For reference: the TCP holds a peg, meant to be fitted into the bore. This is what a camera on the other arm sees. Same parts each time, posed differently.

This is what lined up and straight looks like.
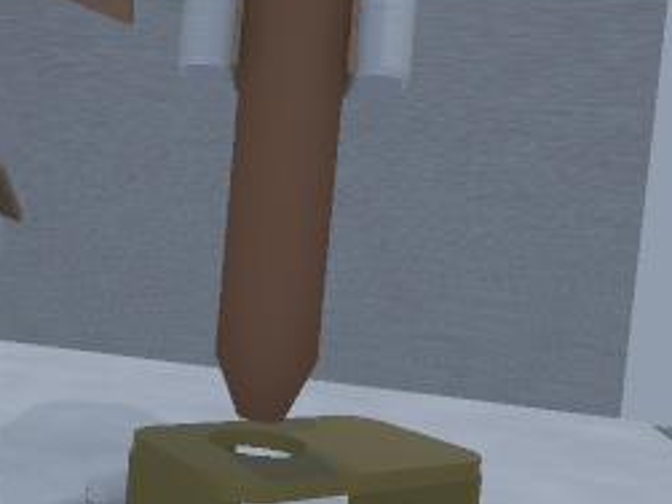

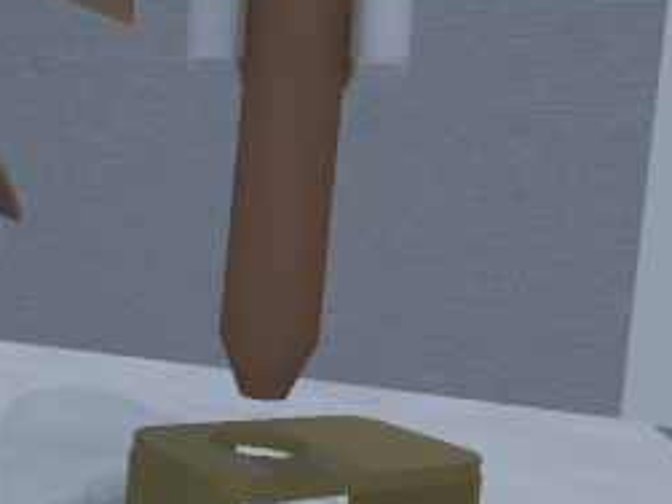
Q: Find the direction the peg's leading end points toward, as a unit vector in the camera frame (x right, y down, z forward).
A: [-0.09, 1.00, 0.02]

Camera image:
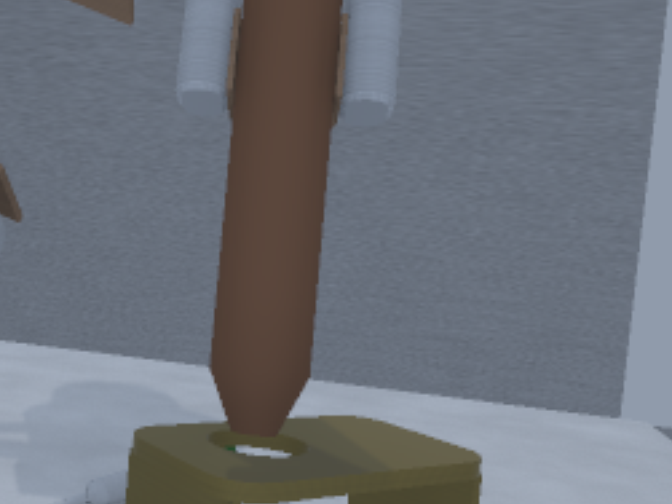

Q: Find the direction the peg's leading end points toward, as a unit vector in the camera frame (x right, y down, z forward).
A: [-0.10, 0.99, -0.05]

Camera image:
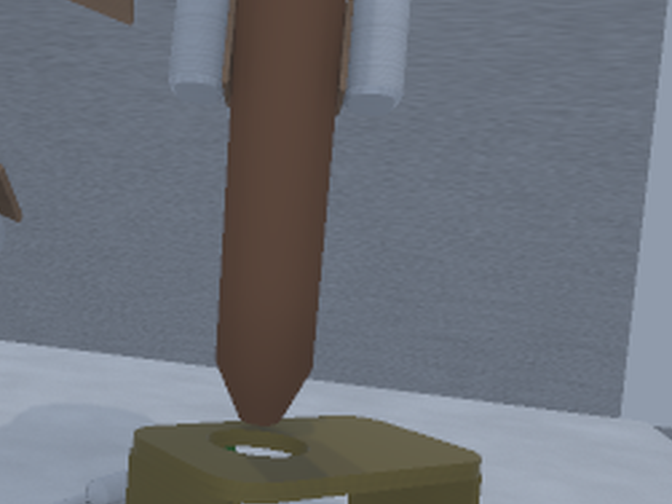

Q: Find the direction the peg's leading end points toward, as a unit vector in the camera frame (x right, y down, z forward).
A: [-0.04, 0.96, 0.27]

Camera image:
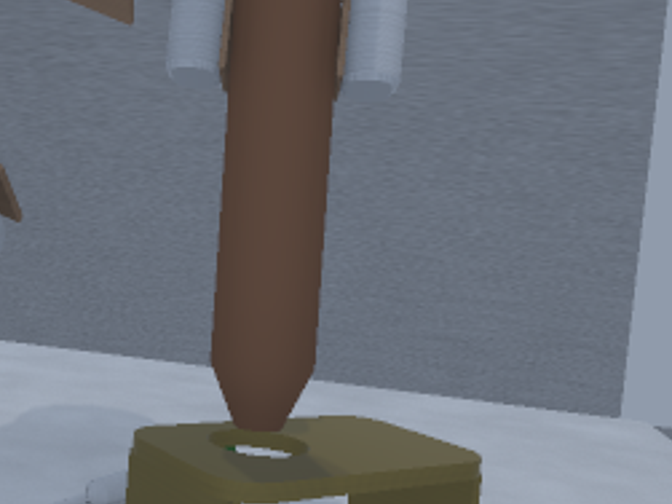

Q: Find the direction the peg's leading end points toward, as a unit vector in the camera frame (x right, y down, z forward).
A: [-0.07, 1.00, 0.02]

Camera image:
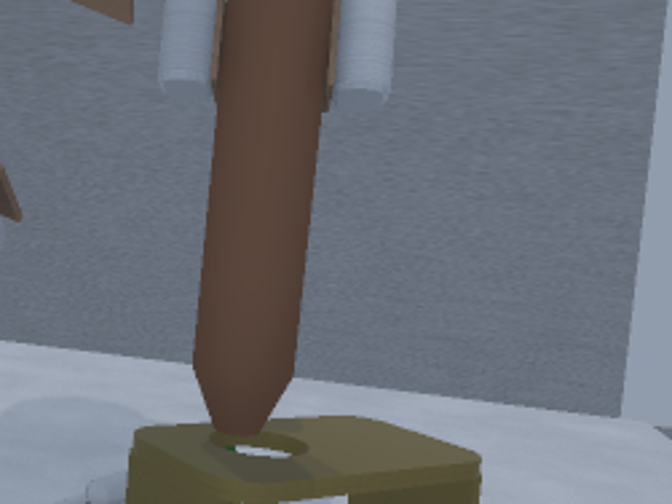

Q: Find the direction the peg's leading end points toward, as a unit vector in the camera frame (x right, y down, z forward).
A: [-0.09, 0.99, 0.10]

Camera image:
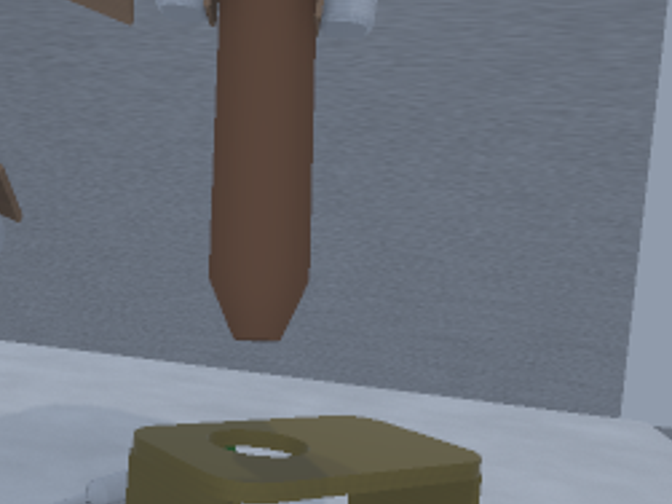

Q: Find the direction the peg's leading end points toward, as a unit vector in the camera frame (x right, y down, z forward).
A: [-0.04, 0.99, -0.12]

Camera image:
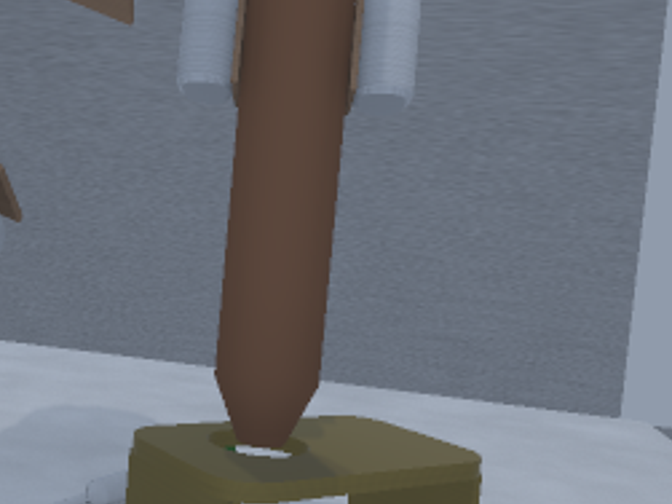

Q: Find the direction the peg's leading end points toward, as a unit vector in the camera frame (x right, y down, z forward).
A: [-0.08, 0.99, 0.06]
